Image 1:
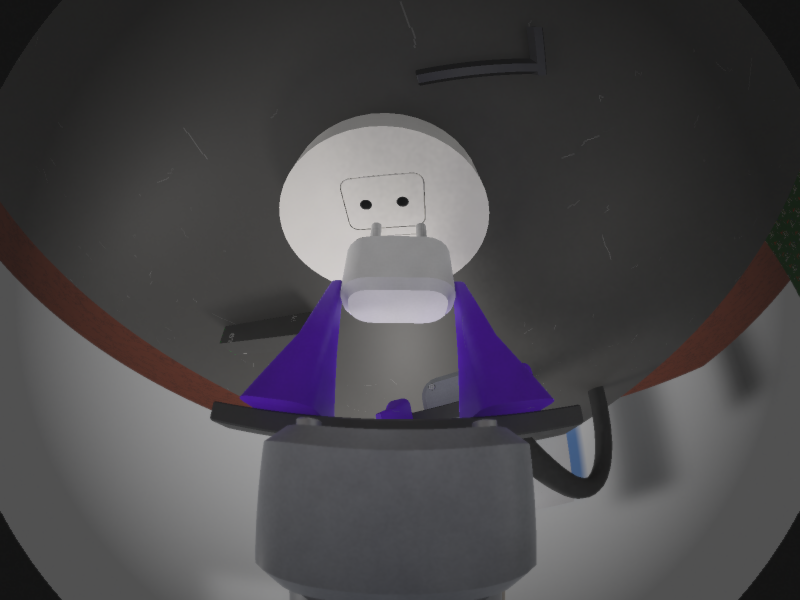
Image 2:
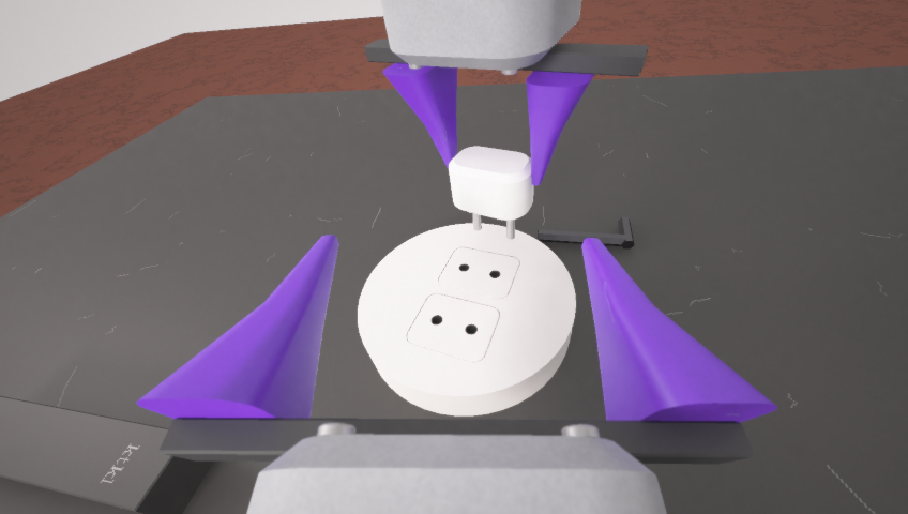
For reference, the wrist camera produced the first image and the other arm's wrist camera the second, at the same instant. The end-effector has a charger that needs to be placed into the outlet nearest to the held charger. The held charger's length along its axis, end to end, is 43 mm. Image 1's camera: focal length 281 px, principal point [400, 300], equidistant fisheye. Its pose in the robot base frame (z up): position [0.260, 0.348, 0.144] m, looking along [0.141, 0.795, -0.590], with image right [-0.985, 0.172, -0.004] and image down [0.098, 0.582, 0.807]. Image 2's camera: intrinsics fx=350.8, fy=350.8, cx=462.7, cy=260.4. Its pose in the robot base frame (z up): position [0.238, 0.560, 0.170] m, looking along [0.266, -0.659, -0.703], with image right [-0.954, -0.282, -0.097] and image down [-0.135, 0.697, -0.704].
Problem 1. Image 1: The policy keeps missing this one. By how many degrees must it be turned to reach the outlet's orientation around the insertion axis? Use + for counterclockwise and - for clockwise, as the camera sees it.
6°

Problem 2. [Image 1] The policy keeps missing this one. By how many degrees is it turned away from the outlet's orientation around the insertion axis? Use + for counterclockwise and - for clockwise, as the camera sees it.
-6°

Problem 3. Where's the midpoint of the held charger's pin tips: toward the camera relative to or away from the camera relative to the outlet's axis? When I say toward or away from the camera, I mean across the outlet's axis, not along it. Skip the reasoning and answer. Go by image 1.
Toward

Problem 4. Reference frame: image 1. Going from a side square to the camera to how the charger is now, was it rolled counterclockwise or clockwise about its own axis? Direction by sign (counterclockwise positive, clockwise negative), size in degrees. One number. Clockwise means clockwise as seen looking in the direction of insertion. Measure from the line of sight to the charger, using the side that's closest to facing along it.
0
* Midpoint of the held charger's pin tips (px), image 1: [398, 225]
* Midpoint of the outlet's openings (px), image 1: [384, 203]
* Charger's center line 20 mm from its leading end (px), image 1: [398, 258]
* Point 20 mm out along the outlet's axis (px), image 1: [382, 227]
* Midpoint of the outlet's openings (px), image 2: [479, 270]
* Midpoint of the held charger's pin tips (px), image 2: [493, 233]
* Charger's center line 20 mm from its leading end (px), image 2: [492, 201]
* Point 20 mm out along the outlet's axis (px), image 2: [476, 245]
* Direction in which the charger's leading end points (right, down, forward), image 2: [0.10, 0.70, 0.70]
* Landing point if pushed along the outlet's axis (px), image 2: [495, 267]
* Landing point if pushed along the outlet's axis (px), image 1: [399, 193]
